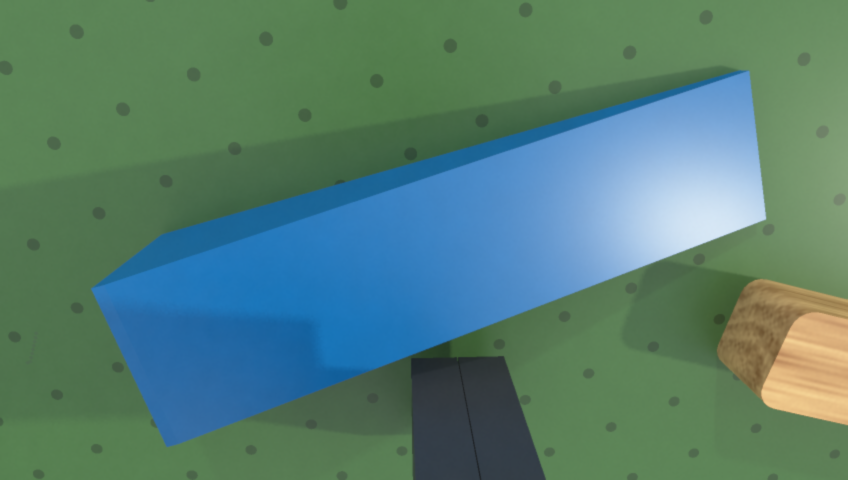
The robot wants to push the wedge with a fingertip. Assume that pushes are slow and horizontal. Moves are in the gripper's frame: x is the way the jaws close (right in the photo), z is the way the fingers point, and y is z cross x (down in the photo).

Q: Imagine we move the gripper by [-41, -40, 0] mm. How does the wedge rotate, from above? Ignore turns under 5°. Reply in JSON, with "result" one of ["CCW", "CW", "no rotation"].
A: {"result": "CW"}

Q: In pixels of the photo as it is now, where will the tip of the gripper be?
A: [228, 216]
